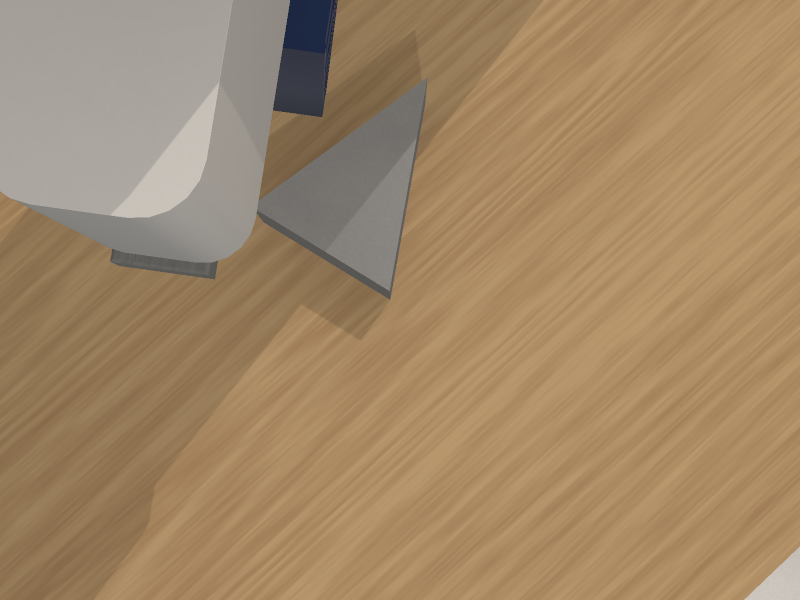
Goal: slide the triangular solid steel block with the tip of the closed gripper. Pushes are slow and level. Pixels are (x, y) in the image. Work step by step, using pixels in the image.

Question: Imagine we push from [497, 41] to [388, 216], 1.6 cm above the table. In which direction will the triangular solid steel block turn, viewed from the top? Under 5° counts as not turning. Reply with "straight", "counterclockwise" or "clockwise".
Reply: Center of mass: [358, 199]
Looking along the push, its line passes 1.0 cm left of the center of mass.
The fingertip meets that side 68° from head-on, so it slides along it, and the force ends up near the center of mass.
Answer: straight
